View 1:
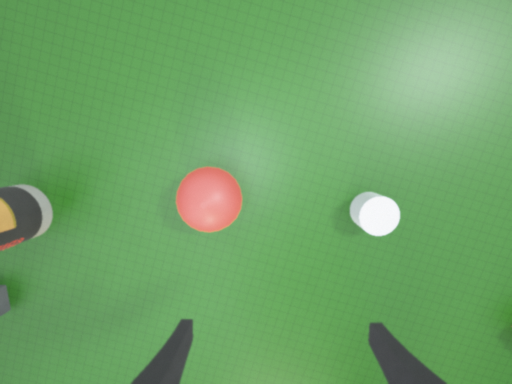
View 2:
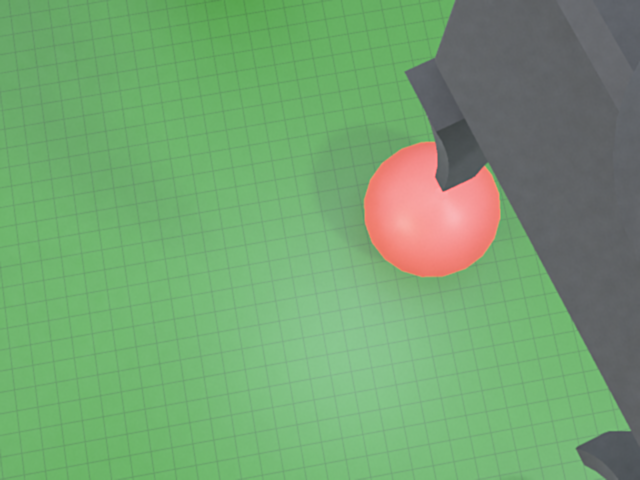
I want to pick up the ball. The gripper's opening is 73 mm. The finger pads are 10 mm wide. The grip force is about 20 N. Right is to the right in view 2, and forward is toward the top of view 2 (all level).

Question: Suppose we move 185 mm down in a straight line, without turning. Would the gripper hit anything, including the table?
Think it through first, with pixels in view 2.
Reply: Path of the gripper's tip: (523, 309) to (429, 350)
Height above the table: 192 mm to 7 mm
After 148 mm, a finger hits the ball at (408, 254).
Answer: Yes
